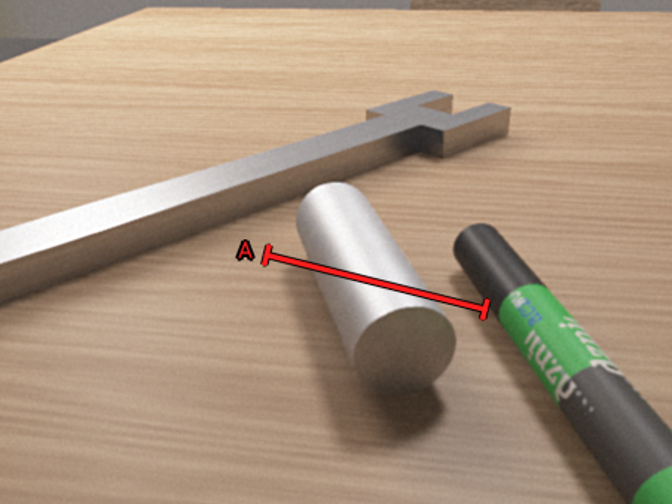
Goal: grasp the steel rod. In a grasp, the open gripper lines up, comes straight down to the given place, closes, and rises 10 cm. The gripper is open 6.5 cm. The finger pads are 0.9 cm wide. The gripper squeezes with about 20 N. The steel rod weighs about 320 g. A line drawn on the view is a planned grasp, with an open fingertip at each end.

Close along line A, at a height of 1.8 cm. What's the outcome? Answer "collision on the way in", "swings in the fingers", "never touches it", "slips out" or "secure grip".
slips out
